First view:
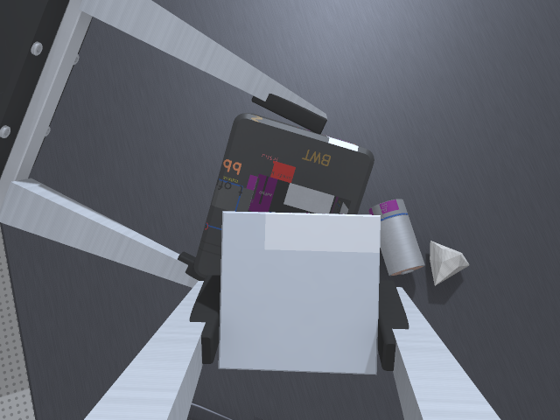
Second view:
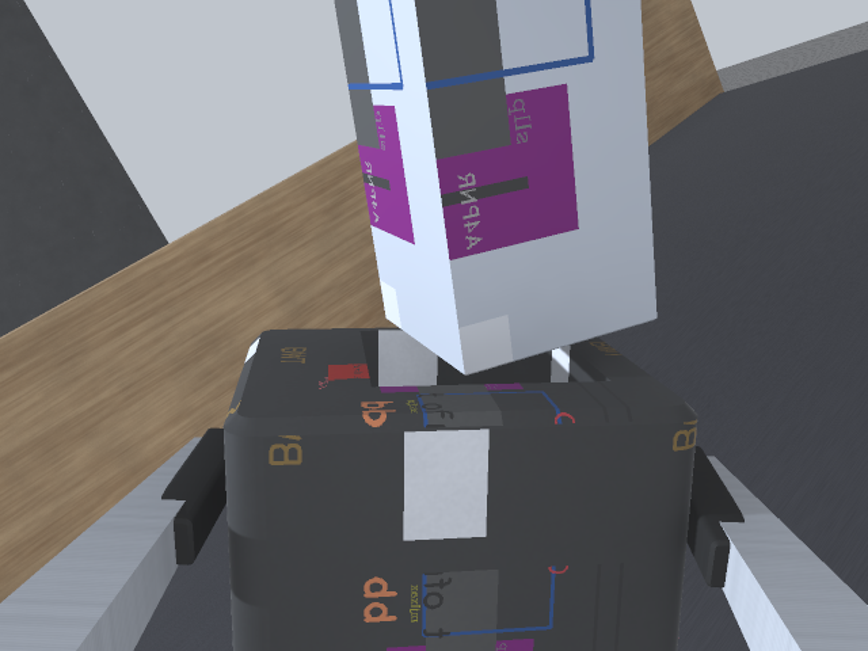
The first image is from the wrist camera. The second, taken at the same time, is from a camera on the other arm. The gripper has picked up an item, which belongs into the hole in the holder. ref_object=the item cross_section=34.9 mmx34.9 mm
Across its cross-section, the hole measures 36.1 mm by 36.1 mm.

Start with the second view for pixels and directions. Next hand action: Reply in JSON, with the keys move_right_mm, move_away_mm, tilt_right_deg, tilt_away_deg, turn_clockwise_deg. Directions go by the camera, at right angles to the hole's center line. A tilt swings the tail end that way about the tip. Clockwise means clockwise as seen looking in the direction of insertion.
{"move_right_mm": -6.8, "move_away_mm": -7.2, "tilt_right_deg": 8, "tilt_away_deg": 7, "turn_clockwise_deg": 15}

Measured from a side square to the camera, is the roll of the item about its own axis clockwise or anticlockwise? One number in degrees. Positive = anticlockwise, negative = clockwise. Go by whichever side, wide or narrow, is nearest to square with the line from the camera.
+26

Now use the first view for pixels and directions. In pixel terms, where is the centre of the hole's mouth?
[291, 232]

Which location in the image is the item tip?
[300, 259]

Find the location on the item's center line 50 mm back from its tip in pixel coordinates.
[299, 275]

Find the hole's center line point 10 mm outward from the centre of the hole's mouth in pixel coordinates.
[291, 238]

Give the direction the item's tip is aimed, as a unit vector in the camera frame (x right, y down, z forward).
[0.04, 0.01, 1.00]

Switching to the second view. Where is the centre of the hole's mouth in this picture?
[472, 353]

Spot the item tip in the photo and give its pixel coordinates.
[512, 319]

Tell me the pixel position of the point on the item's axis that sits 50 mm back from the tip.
[479, 18]

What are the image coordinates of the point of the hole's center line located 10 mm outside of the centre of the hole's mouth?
[473, 294]

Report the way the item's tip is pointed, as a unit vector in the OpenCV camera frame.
[0.14, 0.94, 0.32]

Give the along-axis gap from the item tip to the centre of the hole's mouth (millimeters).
4 mm

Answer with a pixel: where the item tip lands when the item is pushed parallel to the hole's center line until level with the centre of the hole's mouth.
[511, 344]

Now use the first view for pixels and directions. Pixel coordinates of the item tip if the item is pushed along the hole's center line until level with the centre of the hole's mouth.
[299, 256]

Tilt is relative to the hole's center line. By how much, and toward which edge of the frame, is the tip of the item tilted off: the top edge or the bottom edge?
10° toward the bottom edge

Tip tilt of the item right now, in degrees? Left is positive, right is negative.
-2°

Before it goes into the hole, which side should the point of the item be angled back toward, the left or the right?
It should be angled back toward the left.
